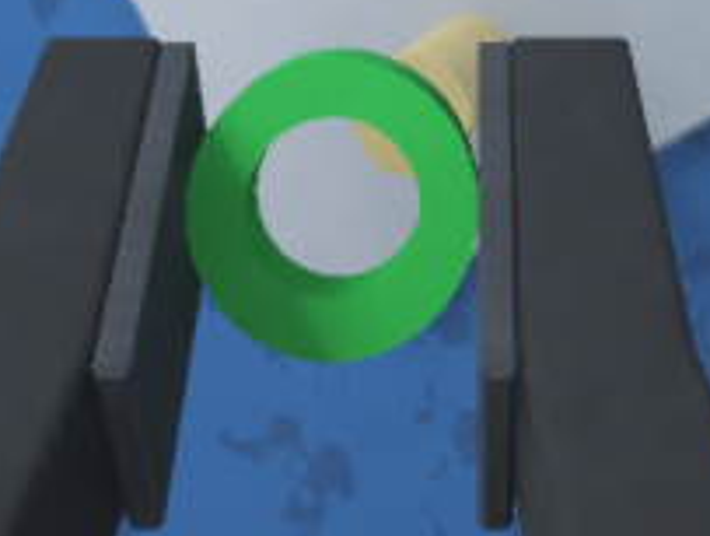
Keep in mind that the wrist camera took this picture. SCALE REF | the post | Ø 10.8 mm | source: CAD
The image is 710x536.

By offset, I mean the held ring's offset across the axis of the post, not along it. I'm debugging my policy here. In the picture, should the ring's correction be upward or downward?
Upward
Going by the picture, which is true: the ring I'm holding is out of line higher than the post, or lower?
lower
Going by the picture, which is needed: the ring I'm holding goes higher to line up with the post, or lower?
higher
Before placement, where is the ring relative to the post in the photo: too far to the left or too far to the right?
It's too far to the left.
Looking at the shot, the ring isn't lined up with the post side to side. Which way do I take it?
Right
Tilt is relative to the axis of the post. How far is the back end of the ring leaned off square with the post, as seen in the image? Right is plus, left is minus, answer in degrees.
6.4°
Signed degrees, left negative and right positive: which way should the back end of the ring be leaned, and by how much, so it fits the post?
-6.4°
